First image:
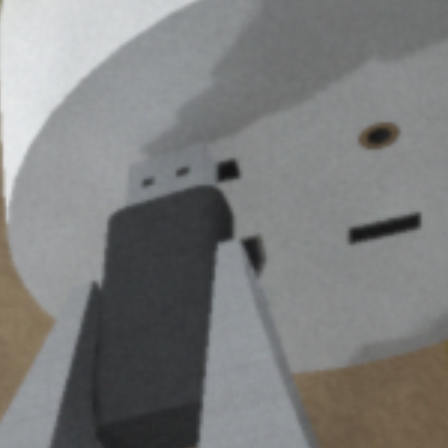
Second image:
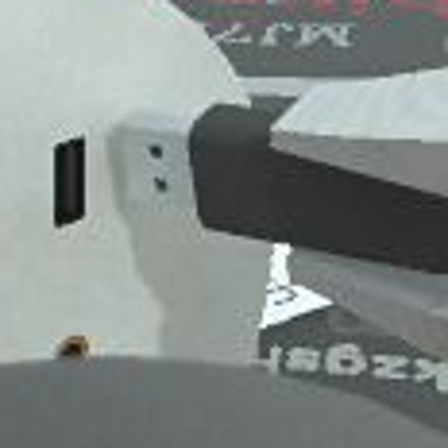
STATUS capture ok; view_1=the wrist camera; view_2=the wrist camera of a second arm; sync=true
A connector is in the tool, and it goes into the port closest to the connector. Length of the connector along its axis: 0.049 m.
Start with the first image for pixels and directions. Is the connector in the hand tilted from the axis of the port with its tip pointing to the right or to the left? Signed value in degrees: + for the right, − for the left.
6.7
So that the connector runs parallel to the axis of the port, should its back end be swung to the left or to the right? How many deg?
Right, 6.7 degrees
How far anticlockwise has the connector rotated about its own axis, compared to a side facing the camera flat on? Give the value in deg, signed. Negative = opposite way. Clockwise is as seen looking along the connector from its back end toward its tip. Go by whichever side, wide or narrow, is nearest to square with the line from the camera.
23.3
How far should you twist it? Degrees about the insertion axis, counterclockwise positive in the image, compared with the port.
-9.6
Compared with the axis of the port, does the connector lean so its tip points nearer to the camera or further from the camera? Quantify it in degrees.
Further, 16.0 degrees
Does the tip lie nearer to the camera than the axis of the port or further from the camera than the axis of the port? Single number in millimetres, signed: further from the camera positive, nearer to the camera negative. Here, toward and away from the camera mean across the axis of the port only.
-8.3
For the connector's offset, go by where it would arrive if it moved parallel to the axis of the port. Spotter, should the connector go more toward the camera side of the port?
No
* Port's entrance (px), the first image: (197, 177)
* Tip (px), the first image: (172, 164)
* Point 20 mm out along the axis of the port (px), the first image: (218, 290)
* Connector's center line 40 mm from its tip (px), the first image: (166, 375)
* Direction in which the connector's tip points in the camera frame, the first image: [0.04, -0.66, 0.75]
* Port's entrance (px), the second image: (69, 182)
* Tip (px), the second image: (132, 153)
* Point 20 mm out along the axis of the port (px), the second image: (166, 235)
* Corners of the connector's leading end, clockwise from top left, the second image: (116, 123), (134, 107), (147, 182), (129, 199)
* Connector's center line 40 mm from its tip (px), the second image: (416, 200)
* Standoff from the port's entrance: 2.9 mm
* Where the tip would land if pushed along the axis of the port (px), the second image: (118, 147)
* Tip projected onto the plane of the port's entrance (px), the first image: (169, 148)
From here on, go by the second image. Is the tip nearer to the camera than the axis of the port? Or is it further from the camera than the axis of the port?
Further
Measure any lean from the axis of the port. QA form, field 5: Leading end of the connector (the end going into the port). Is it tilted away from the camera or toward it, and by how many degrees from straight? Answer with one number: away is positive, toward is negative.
-9.9°
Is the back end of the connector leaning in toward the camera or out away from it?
away
